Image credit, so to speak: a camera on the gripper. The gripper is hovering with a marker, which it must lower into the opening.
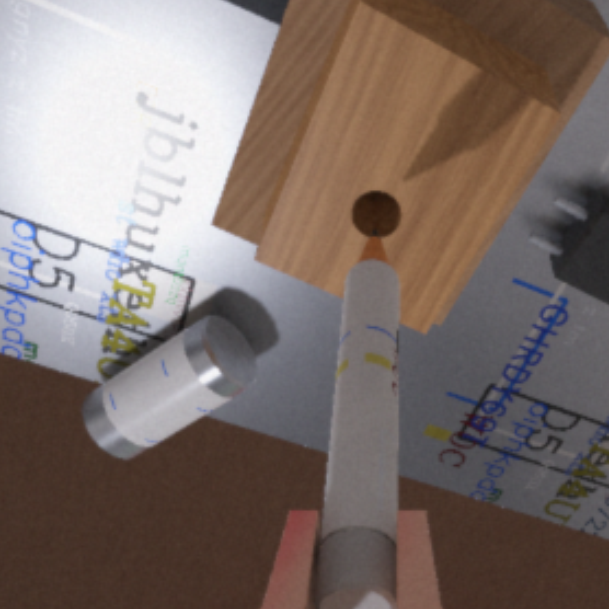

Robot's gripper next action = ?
Move the marker 3.2 mm away from the camera. Then slide it straight in.
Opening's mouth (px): x=376, y=215
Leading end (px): x=375, y=231
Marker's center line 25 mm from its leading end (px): x=373, y=272
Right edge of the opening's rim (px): x=401, y=216
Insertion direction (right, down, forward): [0.00, -0.71, 0.70]
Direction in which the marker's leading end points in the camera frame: [0.00, -0.72, 0.70]
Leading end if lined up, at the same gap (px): x=375, y=240
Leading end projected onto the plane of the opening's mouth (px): x=376, y=205
